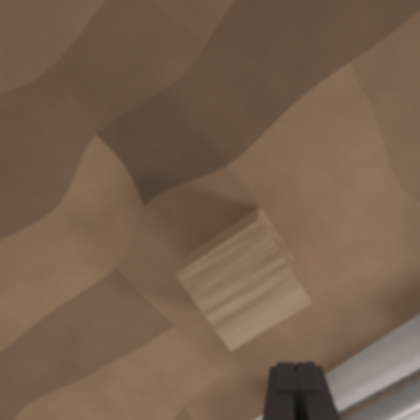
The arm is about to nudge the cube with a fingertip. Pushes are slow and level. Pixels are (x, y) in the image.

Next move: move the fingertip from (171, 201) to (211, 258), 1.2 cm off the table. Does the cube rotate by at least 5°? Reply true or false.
true
